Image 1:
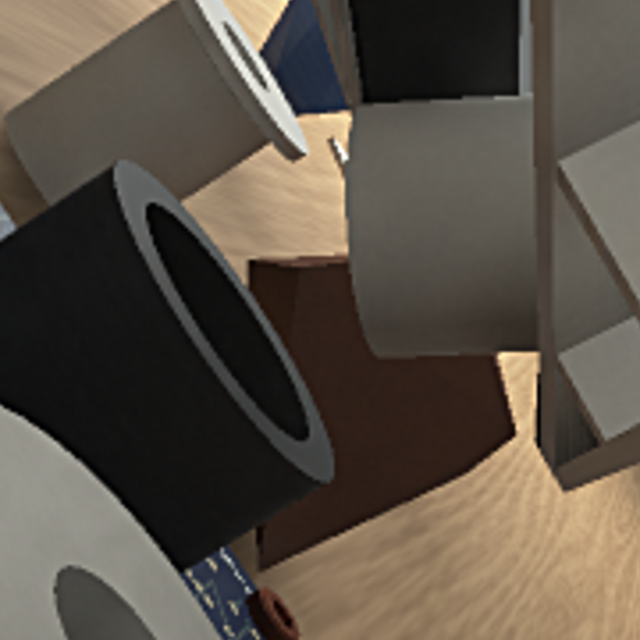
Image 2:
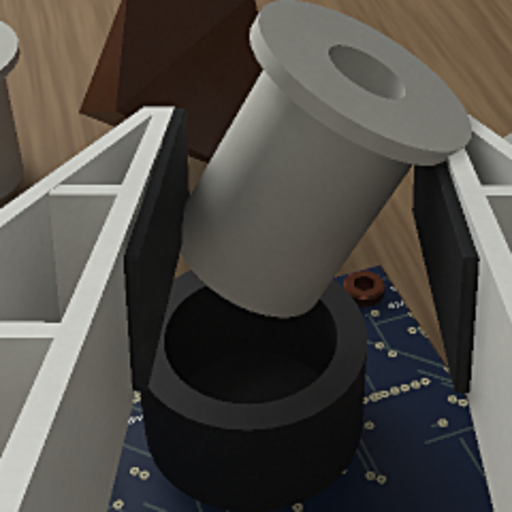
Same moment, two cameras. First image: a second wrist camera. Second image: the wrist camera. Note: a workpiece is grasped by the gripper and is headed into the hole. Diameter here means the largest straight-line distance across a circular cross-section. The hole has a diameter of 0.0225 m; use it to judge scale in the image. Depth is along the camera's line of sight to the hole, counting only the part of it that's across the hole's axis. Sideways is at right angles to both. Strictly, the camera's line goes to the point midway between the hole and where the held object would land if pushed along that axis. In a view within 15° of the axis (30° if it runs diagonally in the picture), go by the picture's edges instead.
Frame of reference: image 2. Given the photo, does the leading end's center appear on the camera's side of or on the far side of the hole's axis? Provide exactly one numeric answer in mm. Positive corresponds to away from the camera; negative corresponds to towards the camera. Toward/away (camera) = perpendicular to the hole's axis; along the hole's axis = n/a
-0.1
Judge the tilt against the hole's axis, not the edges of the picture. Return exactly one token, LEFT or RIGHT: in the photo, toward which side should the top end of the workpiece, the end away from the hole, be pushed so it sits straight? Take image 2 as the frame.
LEFT
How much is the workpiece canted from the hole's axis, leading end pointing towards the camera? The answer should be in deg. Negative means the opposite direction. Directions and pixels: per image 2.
4
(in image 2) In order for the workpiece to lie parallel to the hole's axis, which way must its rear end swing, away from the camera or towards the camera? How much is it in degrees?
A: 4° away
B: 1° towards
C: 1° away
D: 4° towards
D
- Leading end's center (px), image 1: (373, 233)
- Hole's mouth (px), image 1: (230, 323)
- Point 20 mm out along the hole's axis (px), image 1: (435, 191)
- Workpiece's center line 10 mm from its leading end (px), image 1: (495, 227)
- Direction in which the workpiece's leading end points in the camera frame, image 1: [-0.99, 0.02, 0.10]
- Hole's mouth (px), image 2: (250, 335)
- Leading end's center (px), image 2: (248, 256)
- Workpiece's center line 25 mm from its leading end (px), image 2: (351, 96)
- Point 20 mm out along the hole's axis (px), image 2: (246, 218)
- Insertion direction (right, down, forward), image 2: [0.01, 0.79, 0.61]
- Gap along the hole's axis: 13.9 mm
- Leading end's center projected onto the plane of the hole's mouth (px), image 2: (251, 335)
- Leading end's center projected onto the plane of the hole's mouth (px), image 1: (231, 324)
